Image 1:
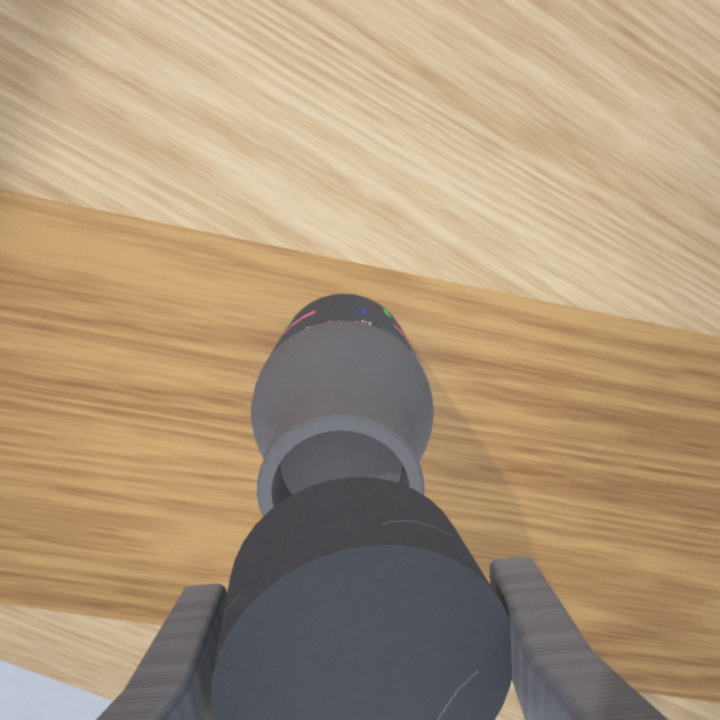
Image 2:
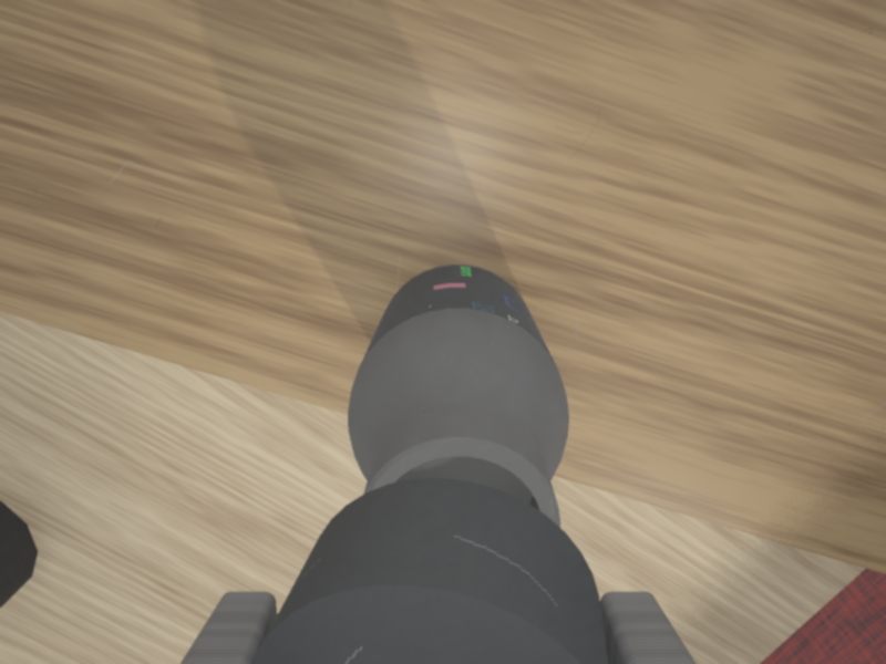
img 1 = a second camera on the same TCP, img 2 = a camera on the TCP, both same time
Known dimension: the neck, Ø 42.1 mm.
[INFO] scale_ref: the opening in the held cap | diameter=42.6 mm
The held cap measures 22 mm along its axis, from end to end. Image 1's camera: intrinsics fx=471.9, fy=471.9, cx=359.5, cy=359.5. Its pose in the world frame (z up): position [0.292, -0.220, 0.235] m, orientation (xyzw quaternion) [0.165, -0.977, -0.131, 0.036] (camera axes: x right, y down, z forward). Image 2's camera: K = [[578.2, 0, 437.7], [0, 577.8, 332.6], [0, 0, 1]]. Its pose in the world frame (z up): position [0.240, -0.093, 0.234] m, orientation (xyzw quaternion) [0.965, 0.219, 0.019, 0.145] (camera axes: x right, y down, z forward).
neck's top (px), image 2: (459, 530)
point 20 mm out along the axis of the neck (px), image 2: (459, 601)
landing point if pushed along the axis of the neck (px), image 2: (450, 509)
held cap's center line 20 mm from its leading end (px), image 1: (368, 671)
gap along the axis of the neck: 26.0 mm
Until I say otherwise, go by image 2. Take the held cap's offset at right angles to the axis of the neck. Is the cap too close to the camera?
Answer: Yes.
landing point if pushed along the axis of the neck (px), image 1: (350, 510)
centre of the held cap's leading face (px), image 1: (351, 586)
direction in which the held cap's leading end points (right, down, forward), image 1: [-0.15, -0.21, 0.97]
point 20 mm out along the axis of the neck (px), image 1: (339, 546)
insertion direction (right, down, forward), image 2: [0.03, -0.29, 0.96]
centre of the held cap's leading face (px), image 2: (449, 603)
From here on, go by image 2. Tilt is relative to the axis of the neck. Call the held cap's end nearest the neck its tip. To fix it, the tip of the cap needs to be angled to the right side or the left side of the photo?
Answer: It needs to be angled to the left side.
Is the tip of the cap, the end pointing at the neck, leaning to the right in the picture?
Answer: Yes
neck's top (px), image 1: (340, 494)
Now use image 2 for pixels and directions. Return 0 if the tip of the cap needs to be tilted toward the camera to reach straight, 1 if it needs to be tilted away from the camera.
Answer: 1
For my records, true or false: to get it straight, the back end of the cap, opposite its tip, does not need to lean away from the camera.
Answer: True
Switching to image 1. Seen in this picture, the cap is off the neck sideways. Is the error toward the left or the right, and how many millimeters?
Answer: Toward the right, 2.4 mm
